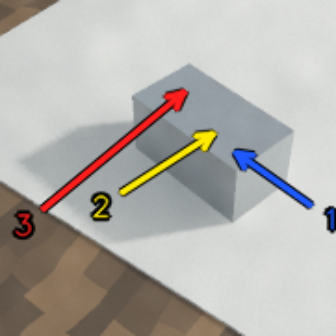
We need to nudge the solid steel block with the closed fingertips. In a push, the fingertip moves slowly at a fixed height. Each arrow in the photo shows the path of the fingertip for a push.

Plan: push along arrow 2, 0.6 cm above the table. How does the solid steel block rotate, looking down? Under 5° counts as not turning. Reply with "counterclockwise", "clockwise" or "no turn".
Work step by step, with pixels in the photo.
The push goes from (122, 192) to (212, 134).
In the photo, it goes mostly right.
The center of mass is at (210, 139). Projected to the push's height, it's at (209, 152).
The push's line passes above the center of mass.
Pushing right, above the center of mass, turns it clockwise.
Answer: clockwise
